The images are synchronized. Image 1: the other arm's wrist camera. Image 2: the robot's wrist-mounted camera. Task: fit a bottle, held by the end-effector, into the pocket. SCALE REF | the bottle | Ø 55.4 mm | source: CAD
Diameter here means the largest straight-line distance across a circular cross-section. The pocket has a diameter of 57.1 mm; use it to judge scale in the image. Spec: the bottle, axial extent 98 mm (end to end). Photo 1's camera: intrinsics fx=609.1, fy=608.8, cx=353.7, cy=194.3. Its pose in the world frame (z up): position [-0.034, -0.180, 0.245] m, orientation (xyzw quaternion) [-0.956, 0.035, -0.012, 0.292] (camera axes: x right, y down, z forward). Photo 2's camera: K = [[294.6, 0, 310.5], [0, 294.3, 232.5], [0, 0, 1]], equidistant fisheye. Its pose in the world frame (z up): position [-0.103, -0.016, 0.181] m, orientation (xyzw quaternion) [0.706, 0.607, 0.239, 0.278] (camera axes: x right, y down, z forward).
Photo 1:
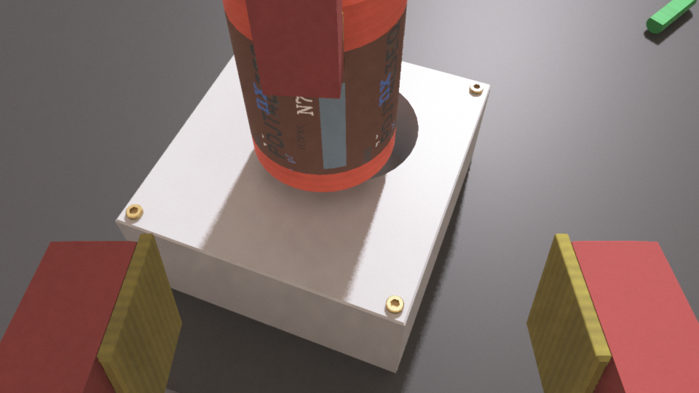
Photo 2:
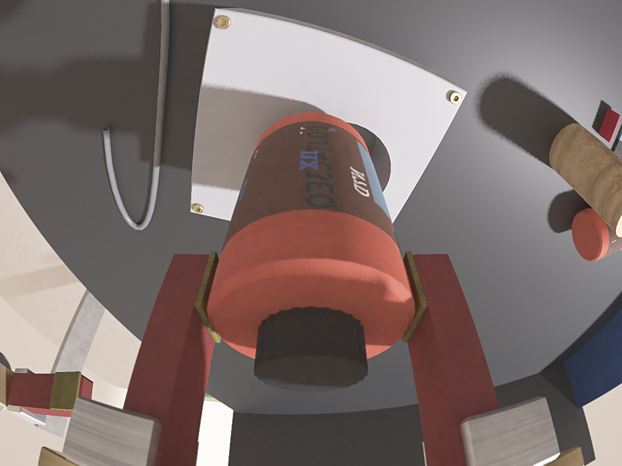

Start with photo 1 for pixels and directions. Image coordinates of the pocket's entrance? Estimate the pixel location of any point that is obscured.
(350, 125)
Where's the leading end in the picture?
(324, 136)
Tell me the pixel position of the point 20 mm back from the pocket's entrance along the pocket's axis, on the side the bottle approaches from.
(349, 92)
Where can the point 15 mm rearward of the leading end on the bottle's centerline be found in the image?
(322, 111)
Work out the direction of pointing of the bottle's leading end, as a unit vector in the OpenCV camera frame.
[0.00, 0.56, 0.83]
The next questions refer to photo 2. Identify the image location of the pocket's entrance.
(336, 173)
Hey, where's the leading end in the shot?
(310, 165)
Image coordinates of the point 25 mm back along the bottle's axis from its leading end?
(310, 196)
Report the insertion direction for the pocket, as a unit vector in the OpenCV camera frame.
[0.00, -0.68, 0.73]
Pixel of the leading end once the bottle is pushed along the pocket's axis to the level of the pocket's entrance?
(310, 157)
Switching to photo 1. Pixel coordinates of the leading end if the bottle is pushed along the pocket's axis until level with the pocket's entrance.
(325, 149)
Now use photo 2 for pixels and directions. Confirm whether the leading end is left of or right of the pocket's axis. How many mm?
12.3 mm left
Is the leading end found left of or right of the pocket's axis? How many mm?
12.3 mm left
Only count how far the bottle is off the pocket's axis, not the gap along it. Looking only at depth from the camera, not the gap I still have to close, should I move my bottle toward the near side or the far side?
Toward the far side.
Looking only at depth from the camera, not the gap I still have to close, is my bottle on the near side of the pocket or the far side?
It's on the near side.
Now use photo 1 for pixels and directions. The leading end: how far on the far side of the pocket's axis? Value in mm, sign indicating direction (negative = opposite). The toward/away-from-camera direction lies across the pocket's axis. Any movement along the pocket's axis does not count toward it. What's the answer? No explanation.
-12.0
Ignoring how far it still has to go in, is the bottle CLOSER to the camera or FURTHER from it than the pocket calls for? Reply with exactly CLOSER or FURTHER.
CLOSER
